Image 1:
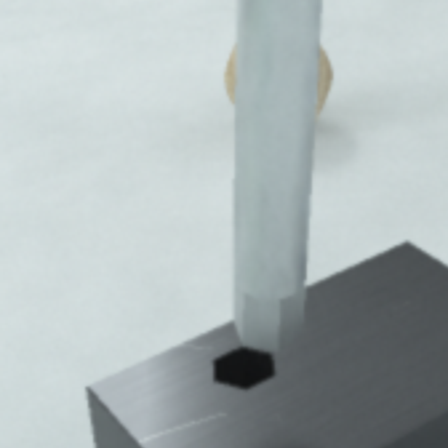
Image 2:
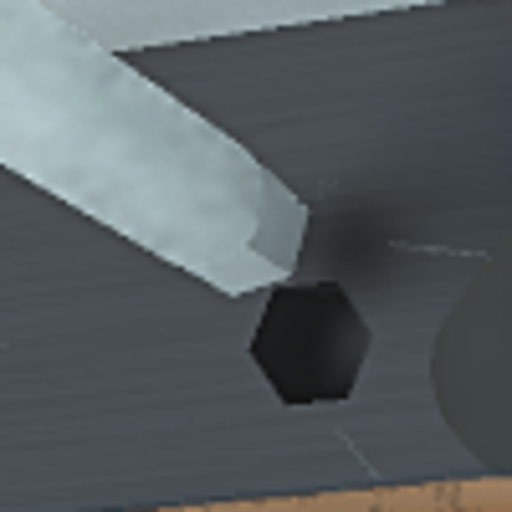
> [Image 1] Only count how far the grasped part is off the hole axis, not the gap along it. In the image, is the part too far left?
No
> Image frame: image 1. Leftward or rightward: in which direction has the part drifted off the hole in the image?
Rightward
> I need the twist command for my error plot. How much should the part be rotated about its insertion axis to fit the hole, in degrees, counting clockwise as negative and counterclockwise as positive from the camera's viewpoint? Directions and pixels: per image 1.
-12°
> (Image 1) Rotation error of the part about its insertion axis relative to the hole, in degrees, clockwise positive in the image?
-12
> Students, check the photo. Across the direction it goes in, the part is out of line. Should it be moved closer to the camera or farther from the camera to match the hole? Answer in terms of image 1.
Farther
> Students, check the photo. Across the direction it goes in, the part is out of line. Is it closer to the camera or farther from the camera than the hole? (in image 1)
Closer
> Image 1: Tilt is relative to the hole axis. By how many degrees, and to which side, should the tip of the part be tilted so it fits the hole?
5° to the right
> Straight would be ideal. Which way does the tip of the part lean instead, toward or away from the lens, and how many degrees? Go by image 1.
Away from the lens, 9°
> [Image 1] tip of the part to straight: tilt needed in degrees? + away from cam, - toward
-9°
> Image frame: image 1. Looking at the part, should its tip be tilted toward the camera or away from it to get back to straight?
toward
